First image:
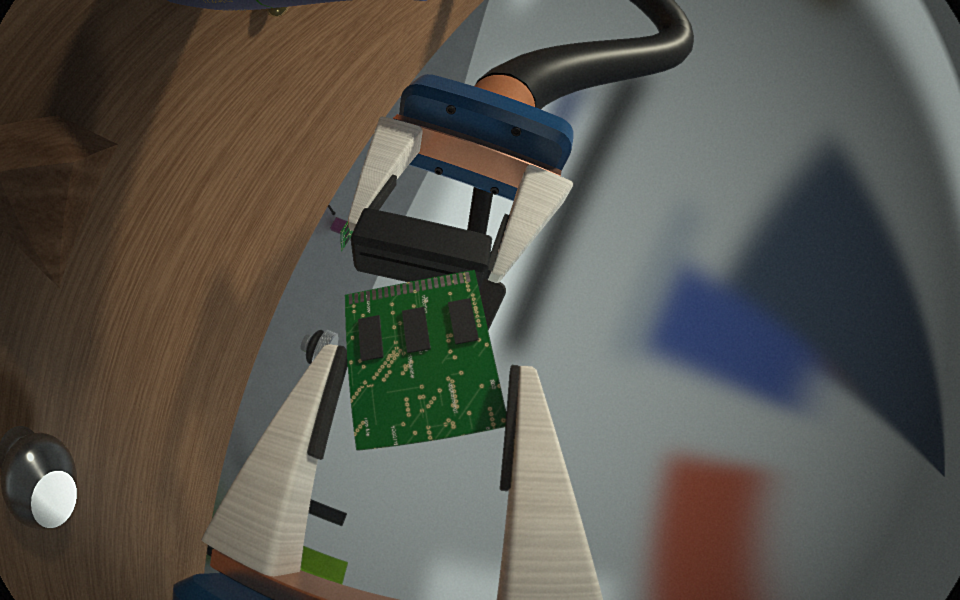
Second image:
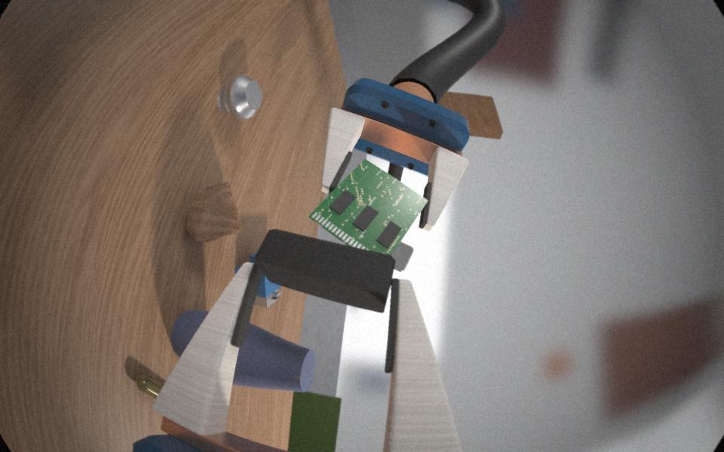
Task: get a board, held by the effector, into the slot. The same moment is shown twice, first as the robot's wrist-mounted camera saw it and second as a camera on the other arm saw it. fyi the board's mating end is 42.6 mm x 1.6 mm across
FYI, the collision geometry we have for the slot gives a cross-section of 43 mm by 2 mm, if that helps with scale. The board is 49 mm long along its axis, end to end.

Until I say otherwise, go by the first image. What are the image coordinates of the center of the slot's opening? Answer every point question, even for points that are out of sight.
(416, 265)
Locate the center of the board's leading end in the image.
(408, 283)
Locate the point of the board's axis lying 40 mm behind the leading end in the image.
(426, 409)
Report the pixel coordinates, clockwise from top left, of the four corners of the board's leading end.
(345, 294), (473, 269), (473, 272), (347, 296)
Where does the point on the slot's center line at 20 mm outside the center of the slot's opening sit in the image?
(403, 314)
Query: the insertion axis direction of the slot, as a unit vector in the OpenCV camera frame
[0.12, -0.85, 0.52]
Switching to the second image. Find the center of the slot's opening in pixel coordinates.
(333, 257)
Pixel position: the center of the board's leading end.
(344, 242)
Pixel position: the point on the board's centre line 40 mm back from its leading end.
(388, 189)
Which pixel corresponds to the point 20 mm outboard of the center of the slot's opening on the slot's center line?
(347, 220)
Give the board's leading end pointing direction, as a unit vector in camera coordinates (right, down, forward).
[-0.56, 0.69, -0.46]
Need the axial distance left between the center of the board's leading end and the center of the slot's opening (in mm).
13 mm
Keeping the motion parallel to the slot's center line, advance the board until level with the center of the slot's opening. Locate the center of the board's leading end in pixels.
(335, 266)
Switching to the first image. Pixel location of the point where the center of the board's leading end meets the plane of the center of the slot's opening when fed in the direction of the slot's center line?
(417, 251)
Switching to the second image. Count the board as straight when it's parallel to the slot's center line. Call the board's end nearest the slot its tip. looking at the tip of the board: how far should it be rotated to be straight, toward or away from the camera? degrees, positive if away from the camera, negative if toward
-6°
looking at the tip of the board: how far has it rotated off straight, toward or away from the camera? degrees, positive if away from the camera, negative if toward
+6°
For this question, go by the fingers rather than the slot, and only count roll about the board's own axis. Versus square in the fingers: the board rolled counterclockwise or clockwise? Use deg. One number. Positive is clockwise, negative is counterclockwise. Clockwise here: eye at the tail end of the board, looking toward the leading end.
1
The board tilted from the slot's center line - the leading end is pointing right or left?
left
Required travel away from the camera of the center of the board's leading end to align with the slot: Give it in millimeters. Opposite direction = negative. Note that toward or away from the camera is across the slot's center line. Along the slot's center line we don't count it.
-8
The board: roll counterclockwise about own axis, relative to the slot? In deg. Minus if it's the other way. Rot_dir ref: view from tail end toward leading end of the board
14
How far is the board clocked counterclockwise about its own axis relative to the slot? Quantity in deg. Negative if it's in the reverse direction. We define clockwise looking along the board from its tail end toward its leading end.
14
